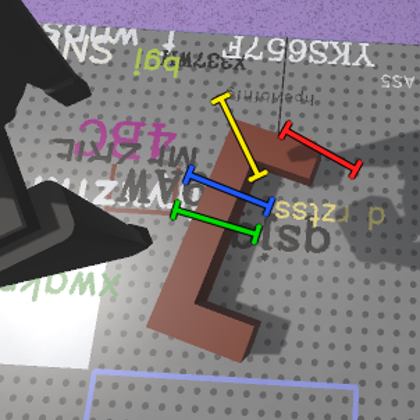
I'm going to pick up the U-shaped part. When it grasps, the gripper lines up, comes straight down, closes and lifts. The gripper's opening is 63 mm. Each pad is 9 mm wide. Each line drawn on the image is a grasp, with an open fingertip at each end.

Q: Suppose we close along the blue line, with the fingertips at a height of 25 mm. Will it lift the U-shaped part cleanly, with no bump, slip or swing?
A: Yes
